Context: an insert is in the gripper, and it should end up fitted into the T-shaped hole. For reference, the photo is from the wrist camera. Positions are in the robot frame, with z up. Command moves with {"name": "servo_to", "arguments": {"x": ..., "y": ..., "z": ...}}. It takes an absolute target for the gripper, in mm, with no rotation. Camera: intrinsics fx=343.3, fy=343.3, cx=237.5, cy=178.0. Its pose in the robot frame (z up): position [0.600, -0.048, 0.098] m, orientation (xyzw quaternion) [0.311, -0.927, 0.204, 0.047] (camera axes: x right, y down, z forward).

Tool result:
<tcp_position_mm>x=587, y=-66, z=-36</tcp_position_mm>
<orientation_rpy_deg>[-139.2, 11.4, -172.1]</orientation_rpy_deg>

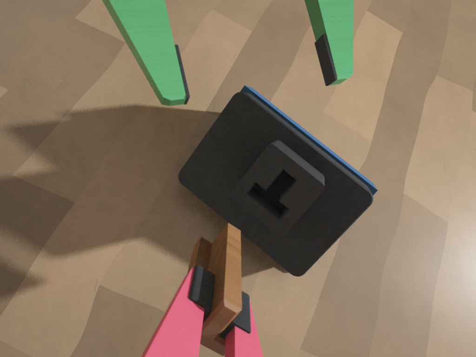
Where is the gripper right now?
x=587, y=-66, z=-36
